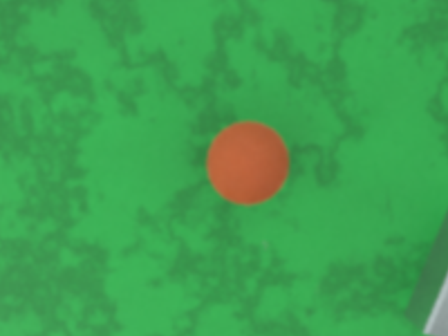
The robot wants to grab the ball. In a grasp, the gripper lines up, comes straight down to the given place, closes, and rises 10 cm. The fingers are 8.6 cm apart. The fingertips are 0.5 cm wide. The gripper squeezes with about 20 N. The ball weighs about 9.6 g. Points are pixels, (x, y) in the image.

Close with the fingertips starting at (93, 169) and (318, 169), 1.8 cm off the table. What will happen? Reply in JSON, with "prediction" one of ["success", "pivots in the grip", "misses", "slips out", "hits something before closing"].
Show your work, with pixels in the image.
Way in: clear.
The fingers overlap it by 1.4 cm from their tips.
Width at the pads: 3.0 cm
Once gripped, the pads press on it about 10° from head-on.
Weight: about 9.6 g
Center of mass: (247, 163), 0.2 cm horizontally from the middle of where it's gripped
The pads can hold that.
Answer: {"prediction": "success"}
